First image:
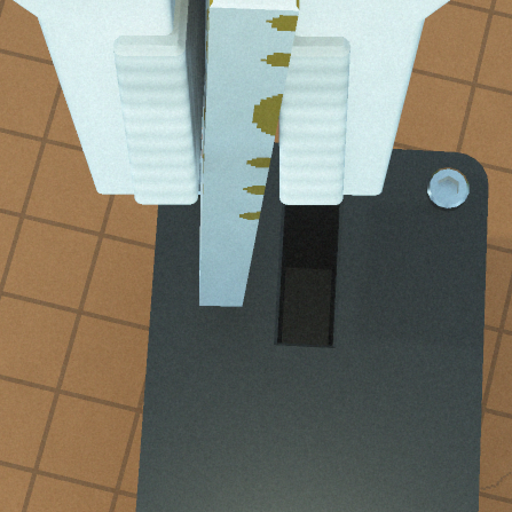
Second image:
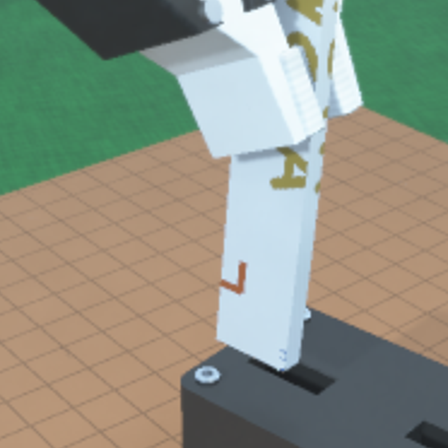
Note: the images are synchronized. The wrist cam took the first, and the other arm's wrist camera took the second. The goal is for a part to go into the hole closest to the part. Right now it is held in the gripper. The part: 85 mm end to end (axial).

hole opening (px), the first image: (309, 268)
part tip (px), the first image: (221, 234)
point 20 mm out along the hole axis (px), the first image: (311, 219)
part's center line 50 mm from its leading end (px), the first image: (235, 82)
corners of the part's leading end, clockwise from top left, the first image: (200, 162), (243, 163), (242, 306), (199, 305)
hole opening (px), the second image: (291, 369)
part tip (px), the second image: (256, 350)
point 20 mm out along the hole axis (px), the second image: (292, 292)
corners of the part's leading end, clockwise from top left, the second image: (215, 339), (231, 330), (298, 362), (283, 372)
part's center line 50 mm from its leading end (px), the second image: (278, 132)
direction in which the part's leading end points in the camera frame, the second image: [-0.02, 0.91, 0.41]
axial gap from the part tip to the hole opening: 10 mm
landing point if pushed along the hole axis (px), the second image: (256, 390)
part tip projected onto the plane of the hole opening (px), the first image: (225, 258)
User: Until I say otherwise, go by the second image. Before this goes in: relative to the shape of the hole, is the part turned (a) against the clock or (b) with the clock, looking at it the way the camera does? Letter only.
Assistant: a
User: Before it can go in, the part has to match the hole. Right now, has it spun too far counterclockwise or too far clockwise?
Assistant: counterclockwise
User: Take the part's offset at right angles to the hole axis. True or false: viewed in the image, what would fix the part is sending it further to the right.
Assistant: True
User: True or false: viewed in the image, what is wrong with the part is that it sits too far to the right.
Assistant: False
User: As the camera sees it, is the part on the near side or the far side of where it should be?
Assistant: the near side
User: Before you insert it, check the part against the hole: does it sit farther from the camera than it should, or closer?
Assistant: Closer
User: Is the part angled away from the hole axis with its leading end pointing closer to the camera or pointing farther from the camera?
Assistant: closer
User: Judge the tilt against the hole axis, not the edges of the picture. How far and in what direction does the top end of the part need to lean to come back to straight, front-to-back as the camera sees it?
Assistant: 2° toward the camera
